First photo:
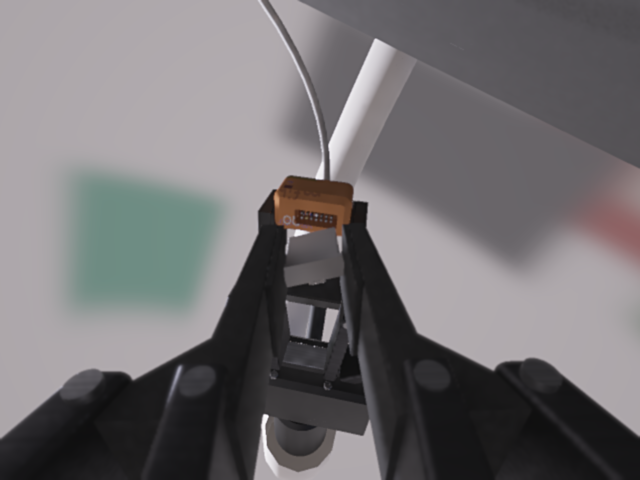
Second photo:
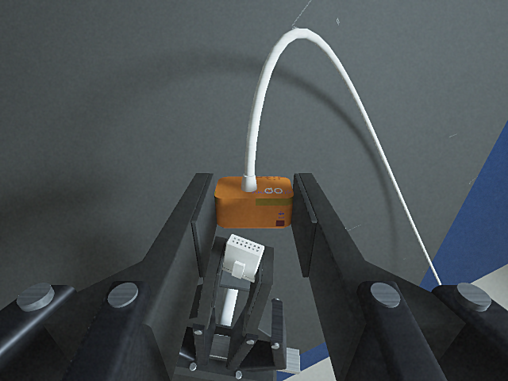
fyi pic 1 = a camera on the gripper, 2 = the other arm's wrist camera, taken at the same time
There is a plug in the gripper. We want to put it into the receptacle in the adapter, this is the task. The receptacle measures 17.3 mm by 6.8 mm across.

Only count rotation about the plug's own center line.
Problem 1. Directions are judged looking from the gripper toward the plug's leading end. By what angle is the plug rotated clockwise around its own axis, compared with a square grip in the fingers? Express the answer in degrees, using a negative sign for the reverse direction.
-13
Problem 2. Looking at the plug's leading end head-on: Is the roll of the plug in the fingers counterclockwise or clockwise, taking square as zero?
Clockwise
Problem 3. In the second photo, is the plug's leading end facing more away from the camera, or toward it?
Toward
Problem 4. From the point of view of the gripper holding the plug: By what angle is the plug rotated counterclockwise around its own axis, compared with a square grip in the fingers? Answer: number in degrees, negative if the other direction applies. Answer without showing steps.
13
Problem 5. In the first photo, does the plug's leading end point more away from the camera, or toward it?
Away
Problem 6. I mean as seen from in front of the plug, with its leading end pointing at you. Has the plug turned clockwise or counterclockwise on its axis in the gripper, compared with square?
Clockwise
